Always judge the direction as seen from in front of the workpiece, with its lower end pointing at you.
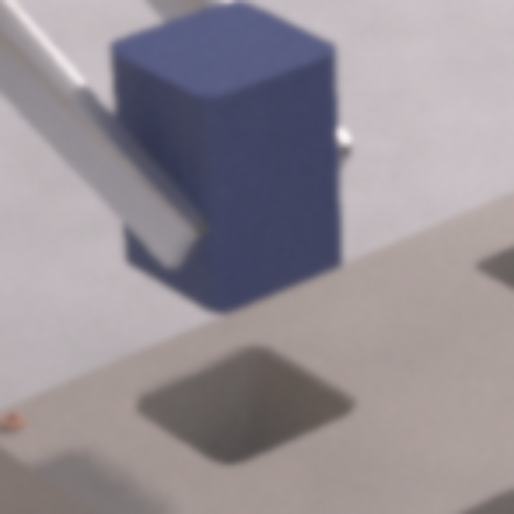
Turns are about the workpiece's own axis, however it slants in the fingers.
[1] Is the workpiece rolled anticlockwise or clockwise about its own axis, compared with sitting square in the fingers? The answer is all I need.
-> anticlockwise
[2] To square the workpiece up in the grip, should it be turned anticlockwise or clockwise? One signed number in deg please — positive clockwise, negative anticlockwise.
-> 9
